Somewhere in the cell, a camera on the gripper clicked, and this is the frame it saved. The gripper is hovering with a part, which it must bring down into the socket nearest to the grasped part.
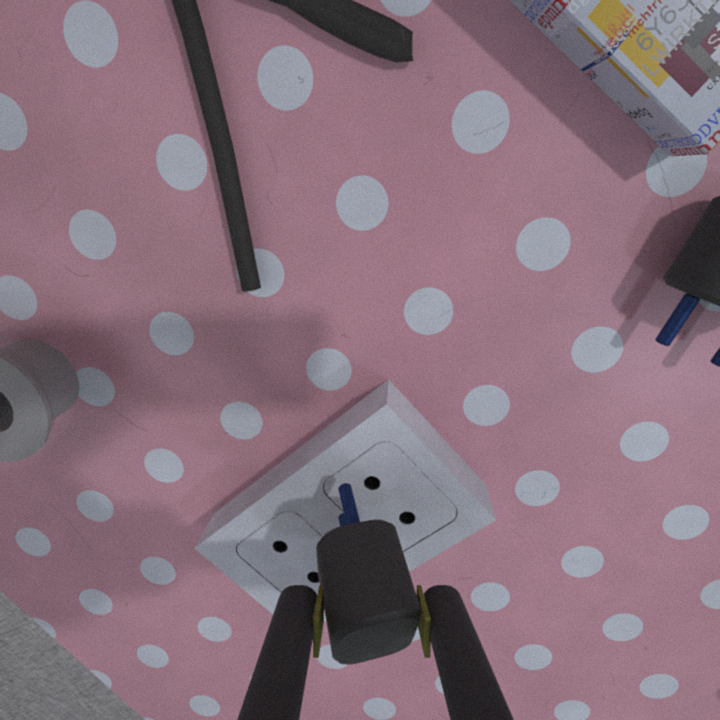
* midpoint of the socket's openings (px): [389, 500]
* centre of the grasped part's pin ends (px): [344, 501]
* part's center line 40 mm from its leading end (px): [373, 627]
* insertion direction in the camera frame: [0.09, -0.37, 0.93]
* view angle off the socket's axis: 38.1°
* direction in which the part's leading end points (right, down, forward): [-0.23, -0.67, 0.70]
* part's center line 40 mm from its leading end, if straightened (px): [326, 599]
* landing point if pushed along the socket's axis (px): [346, 489]
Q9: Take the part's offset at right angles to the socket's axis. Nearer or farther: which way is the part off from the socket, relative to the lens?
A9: Nearer
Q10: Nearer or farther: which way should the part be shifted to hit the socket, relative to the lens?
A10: Farther
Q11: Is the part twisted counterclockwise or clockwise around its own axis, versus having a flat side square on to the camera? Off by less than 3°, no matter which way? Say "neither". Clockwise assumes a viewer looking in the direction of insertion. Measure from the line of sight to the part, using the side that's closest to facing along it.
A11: clockwise
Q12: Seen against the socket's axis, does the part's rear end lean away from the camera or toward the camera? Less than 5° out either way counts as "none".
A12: away
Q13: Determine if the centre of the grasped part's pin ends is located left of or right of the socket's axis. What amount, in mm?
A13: left, 15.8 mm
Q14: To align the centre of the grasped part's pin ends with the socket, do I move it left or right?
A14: right
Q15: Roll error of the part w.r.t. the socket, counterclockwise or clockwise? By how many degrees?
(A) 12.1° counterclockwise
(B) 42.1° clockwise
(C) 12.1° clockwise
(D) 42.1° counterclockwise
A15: B
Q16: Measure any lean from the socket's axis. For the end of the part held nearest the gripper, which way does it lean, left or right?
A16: right
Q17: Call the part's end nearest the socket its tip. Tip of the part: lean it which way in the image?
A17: Right
